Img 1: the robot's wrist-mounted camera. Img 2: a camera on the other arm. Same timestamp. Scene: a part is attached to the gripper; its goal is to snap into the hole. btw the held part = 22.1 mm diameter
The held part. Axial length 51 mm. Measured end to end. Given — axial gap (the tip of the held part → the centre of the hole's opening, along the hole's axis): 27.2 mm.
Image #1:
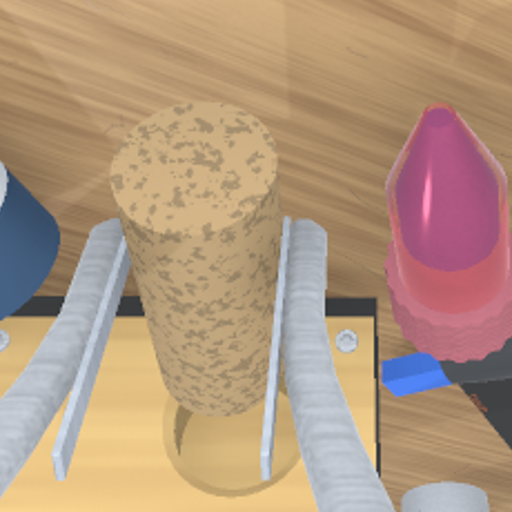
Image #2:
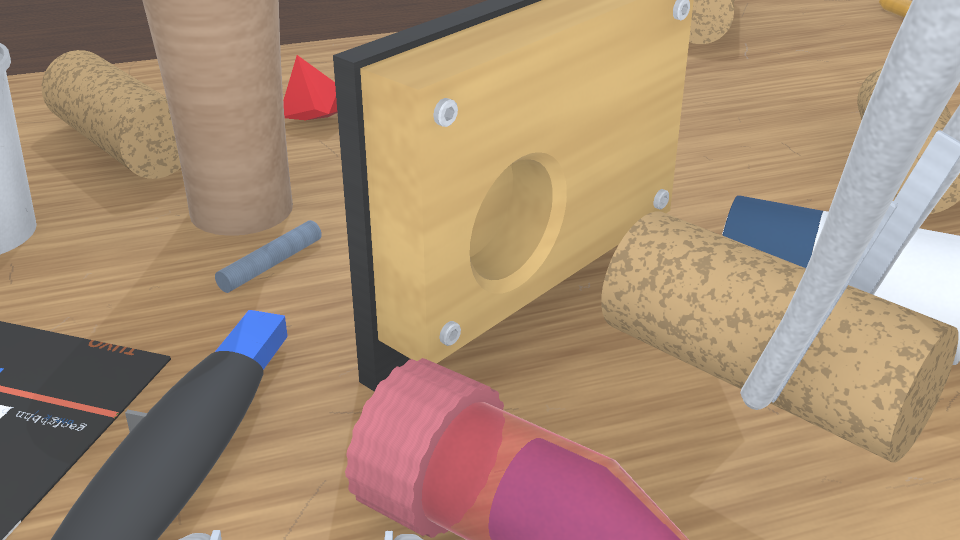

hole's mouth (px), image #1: [238, 415]
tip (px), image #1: [225, 351]
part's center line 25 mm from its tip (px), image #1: [212, 270]
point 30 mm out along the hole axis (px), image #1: [225, 336]
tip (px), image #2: [639, 270]
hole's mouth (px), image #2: [520, 224]
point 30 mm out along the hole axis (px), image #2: [650, 281]
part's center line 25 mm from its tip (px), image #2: [766, 326]
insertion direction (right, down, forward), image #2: [-0.74, -0.36, 0.57]
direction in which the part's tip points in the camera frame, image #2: [-0.74, -0.36, 0.57]
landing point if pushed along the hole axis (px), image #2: [521, 218]
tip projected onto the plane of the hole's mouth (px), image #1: [237, 421]
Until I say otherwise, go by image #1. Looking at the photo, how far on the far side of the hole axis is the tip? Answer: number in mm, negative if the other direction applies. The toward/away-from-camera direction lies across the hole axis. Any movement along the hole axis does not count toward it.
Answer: -1
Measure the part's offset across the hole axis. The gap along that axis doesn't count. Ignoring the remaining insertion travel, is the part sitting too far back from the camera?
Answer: No.
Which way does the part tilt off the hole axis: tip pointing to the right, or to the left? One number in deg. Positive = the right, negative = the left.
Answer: 0
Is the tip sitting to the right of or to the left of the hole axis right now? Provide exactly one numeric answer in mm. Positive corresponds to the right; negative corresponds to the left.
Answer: 0
